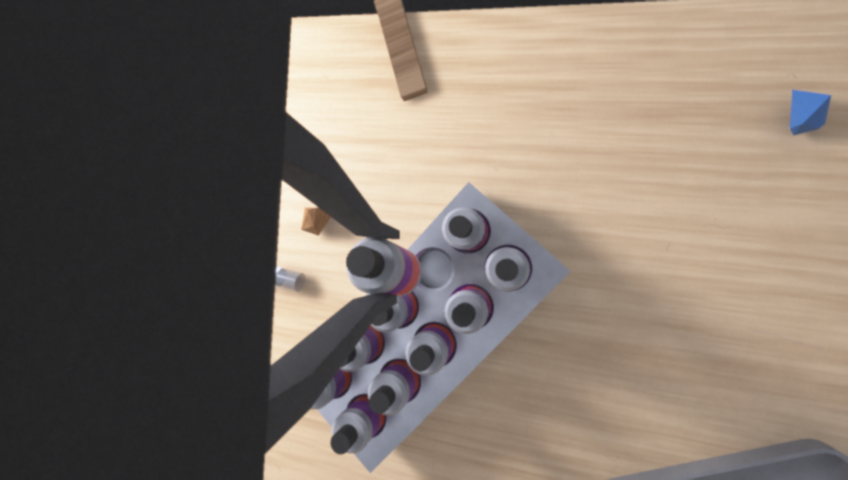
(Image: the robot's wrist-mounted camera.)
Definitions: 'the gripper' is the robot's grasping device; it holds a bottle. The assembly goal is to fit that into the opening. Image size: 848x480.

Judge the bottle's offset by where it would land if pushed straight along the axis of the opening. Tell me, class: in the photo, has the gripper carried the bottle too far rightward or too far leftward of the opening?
It has carried it too far leftward.
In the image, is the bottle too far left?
Yes
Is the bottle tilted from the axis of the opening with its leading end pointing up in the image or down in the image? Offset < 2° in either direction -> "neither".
down
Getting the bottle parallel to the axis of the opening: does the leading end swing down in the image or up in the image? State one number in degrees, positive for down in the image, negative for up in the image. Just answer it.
-6.9
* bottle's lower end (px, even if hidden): [400, 272]
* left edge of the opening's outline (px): [413, 269]
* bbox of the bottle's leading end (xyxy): [381, 253, 418, 291]
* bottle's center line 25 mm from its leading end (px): [384, 267]
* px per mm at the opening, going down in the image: 1.5
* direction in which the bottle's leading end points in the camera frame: [0.24, 0.18, 0.95]
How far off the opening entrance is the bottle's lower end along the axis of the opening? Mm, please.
Can't tell exactly when looking along the axis: roughly 38 to 64 mm. A side view would settle it.
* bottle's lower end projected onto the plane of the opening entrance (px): [424, 269]
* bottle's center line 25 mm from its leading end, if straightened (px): [384, 274]
